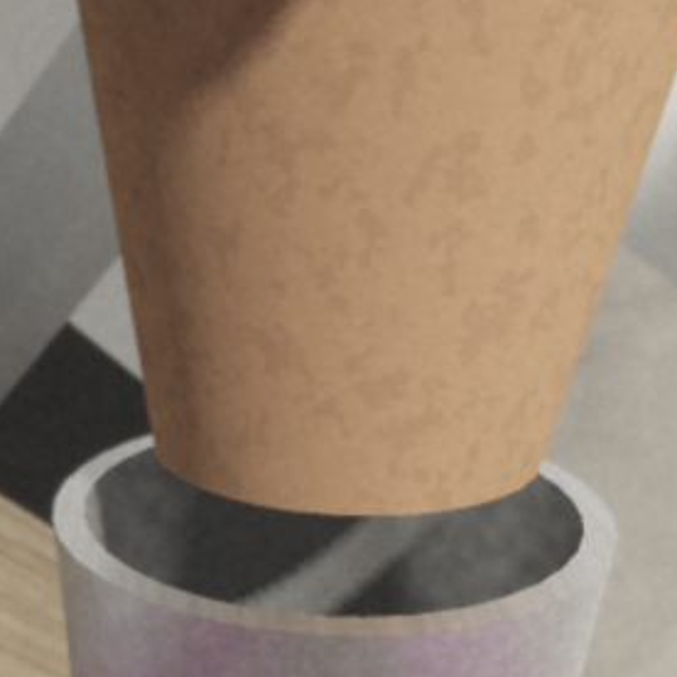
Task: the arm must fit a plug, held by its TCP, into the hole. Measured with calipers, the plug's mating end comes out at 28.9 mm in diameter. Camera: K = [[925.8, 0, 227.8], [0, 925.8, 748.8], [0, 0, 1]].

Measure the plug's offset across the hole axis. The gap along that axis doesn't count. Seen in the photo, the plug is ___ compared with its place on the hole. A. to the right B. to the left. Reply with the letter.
A

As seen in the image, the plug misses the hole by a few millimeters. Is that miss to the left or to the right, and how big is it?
To the right, 0.7 mm

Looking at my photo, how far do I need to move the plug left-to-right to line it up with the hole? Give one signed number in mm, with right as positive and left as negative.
-0.7 mm

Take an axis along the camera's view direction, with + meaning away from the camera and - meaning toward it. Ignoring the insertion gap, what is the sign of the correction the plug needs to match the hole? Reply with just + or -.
-

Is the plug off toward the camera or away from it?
away

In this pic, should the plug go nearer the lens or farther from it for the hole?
Nearer
